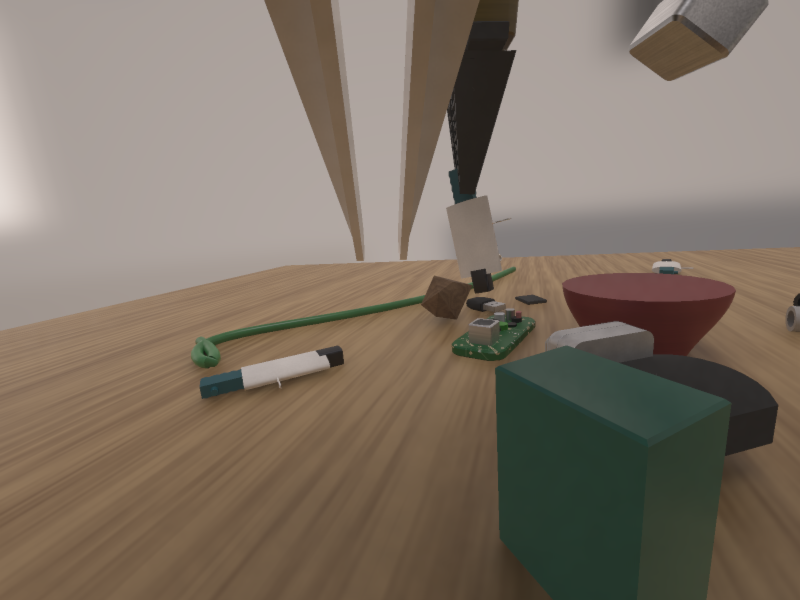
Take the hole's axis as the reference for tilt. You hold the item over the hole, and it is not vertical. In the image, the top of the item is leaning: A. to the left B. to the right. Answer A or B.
A
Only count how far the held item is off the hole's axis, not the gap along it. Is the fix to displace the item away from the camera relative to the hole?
No
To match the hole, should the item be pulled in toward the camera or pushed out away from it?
Pulled in
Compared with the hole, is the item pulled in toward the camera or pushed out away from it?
Pushed out
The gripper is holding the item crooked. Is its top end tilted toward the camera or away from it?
away
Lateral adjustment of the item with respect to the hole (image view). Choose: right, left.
Left
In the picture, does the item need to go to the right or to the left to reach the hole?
It needs to go to the left.
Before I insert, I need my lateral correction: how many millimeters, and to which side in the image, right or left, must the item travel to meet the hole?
0.9 mm, left
